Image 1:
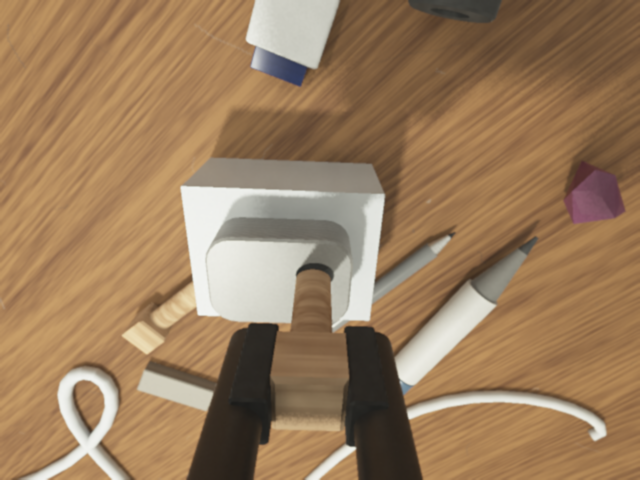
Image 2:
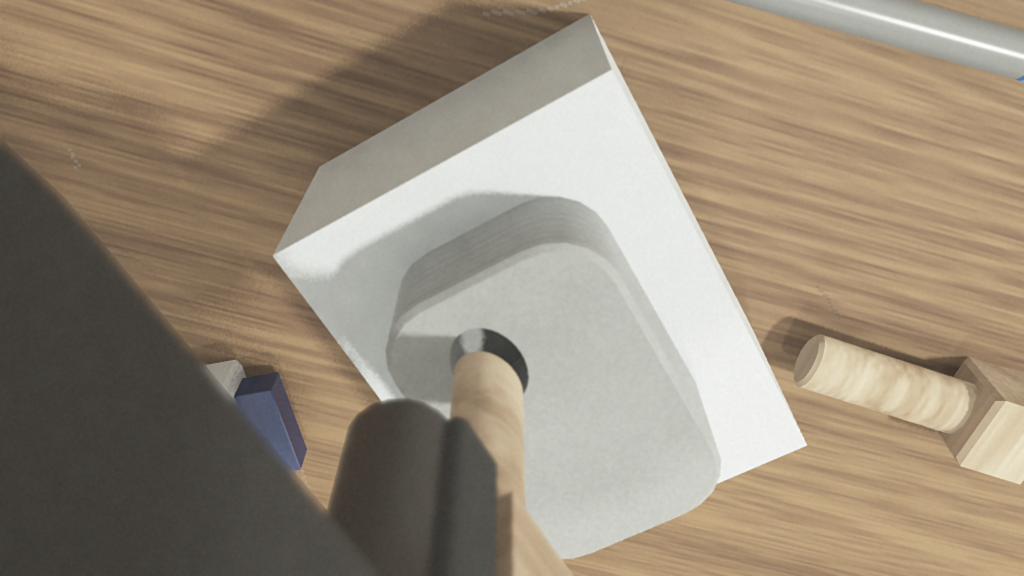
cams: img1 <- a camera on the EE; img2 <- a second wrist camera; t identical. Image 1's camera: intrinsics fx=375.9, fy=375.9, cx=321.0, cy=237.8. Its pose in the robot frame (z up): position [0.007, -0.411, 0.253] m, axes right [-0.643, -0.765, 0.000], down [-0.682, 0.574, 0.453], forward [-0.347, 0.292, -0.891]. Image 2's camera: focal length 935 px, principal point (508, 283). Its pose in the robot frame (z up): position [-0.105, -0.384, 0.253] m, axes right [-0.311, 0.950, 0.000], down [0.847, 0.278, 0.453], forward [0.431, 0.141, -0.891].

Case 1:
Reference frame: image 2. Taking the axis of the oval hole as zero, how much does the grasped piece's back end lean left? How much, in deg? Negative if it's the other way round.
0.0

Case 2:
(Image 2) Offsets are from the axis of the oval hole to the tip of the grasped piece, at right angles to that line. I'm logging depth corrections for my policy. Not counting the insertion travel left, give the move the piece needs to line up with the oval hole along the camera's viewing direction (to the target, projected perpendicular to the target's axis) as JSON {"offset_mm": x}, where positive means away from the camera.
{"offset_mm": -0.6}

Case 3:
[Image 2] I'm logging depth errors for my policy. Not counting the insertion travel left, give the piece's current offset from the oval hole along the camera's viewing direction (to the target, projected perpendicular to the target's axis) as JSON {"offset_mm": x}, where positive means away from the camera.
{"offset_mm": 0.6}
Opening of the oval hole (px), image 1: (315, 275)
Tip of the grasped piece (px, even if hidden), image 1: (313, 278)
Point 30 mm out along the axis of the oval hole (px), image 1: (313, 339)
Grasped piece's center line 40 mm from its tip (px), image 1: (309, 377)
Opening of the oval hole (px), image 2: (489, 367)
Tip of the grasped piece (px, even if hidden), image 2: (488, 383)
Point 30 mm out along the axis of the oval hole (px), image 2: (483, 525)
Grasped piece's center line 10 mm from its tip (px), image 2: (487, 429)
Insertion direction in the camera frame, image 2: [0.00, -0.45, 0.89]
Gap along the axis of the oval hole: 2.7 mm
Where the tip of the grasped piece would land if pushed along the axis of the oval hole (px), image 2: (489, 371)
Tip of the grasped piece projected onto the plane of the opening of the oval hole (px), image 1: (313, 274)
